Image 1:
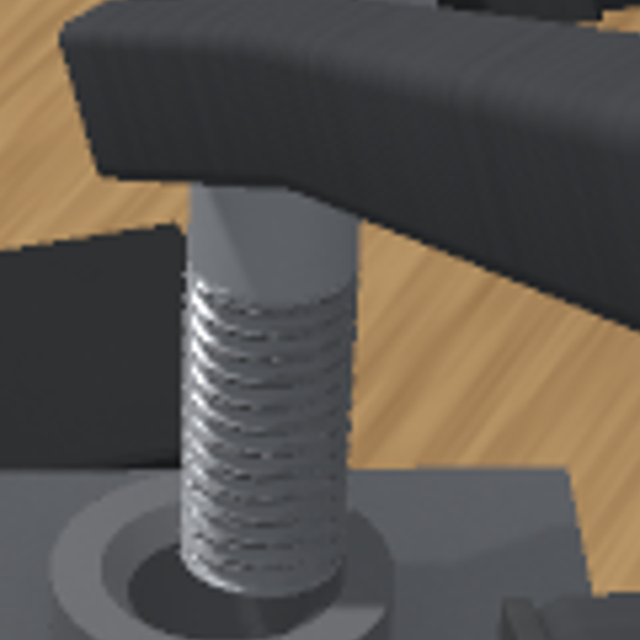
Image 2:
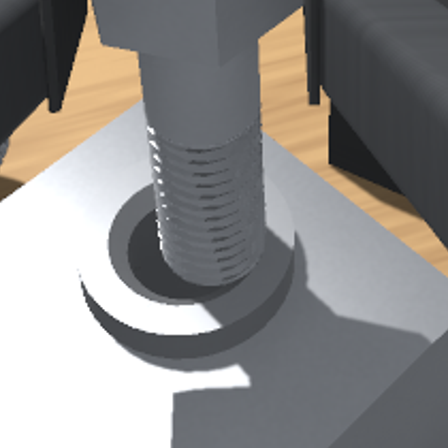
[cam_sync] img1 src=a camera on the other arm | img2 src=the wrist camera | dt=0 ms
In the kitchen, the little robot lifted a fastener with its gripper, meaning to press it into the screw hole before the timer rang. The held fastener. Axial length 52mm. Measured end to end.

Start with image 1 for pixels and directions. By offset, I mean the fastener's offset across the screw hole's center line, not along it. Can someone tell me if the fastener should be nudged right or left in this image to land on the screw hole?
It should be nudged left.

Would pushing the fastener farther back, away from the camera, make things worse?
Yes
